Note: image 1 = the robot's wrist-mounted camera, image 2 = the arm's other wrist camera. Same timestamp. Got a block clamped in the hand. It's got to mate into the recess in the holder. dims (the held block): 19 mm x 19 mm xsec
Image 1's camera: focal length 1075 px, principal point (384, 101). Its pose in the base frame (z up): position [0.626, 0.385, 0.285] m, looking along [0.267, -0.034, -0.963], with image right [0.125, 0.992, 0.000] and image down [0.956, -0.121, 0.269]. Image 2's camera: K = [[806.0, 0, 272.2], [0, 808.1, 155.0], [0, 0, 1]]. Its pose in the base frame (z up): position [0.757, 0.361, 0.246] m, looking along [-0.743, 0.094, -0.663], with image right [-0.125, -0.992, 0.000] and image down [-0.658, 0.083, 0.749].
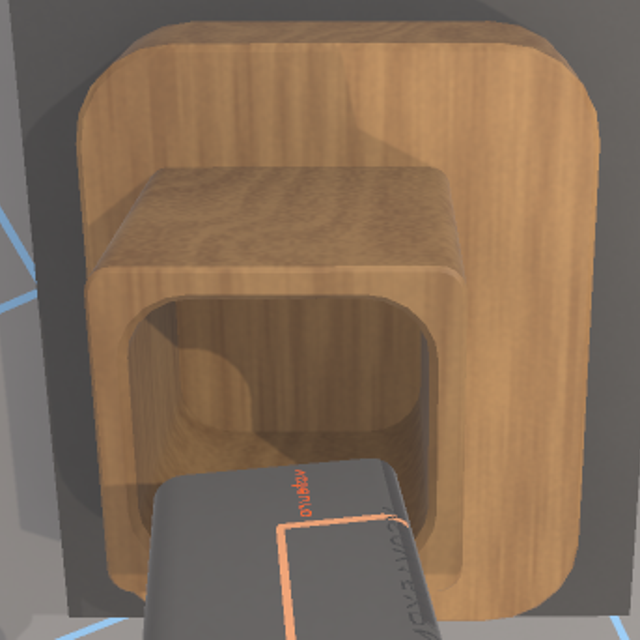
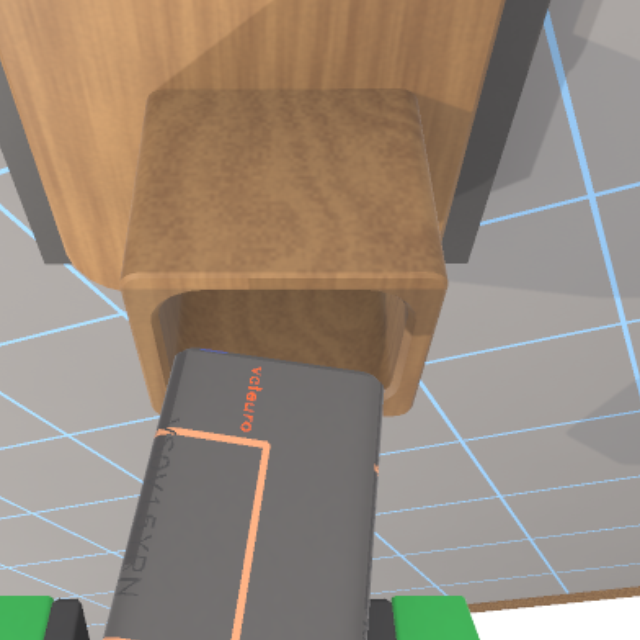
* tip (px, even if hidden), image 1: (279, 565)
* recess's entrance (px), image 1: (280, 439)
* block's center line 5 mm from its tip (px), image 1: (283, 610)
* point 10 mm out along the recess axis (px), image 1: (267, 513)
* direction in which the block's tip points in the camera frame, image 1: [-0.15, -0.26, 0.95]
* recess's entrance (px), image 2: (282, 356)
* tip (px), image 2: (278, 402)
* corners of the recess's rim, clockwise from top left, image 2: (151, 293), (415, 293), (388, 406), (176, 407)
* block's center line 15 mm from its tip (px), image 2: (252, 570)
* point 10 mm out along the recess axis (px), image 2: (283, 447)
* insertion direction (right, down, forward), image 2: [0.00, -0.75, 0.66]
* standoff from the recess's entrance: 8.1 mm
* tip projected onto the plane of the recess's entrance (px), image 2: (278, 327)
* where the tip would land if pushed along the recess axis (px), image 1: (288, 502)
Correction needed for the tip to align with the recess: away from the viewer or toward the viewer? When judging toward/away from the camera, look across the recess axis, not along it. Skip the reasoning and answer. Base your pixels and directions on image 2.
away
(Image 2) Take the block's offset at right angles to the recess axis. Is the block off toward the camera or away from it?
toward
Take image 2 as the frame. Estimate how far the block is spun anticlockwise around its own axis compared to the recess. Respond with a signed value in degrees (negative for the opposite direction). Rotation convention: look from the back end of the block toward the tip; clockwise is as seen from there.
-0.2
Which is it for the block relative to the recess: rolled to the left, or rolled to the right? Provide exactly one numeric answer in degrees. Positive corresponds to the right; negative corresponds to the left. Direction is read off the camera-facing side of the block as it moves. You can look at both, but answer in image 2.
0.2
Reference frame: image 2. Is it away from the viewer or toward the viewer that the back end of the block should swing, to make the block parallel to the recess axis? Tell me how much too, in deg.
toward, 0.4°
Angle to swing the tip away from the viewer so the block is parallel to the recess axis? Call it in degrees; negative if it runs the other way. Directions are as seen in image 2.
0.4
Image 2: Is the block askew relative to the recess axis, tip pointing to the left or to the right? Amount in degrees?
right, 8.9°
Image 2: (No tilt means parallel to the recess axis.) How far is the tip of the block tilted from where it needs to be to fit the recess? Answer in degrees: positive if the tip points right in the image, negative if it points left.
+8.9°
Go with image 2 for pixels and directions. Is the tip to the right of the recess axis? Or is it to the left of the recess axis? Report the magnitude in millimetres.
left, 0.5 mm
